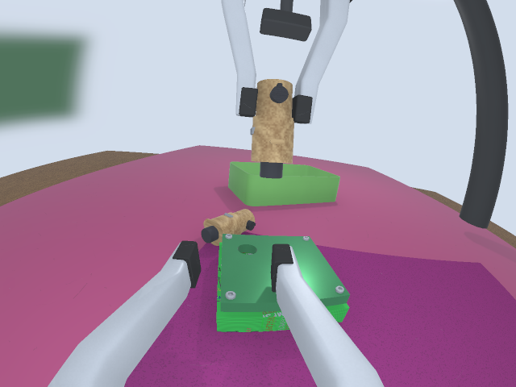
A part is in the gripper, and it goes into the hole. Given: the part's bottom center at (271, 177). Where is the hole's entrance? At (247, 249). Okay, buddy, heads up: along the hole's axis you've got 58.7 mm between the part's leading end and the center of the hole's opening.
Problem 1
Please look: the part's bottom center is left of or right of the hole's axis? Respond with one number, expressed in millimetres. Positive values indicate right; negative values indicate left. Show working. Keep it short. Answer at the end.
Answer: Bottom at (271, 177), hole at (247, 249)
Gap along the axis ≈ 58.7 mm
Pushed straight in, it lands at (260, 254)
Its miss has a component of 14.0 px right
Scale that way ≈ 1.32 px/mm
Offset = 14.0 / 1.32 = 10.6 mm
=> +10.6

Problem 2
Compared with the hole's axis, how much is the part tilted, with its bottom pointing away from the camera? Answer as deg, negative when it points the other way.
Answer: -7

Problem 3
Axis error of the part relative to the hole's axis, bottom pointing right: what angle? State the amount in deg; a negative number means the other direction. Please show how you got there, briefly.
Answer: Bottom at (271, 177)
50 mm back along its center line: (274, 101)
If it were straight, that would be at (280, 100)
The difference has a component of 5.5 px left
At about 1.57 px/mm, that's 5.5 / 1.57 = 3.5 mm
Its rear end leans asin(3.5 / 50) = 4° that way, so its bottom points right
=> +4

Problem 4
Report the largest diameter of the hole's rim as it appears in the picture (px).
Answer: 20 px

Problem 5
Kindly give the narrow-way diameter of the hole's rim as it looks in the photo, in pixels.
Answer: 10 px

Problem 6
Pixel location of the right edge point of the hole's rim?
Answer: (257, 250)

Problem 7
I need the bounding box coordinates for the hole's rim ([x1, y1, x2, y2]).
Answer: [237, 244, 257, 254]

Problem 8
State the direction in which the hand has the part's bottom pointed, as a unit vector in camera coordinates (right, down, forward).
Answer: [-0.04, 0.99, 0.17]
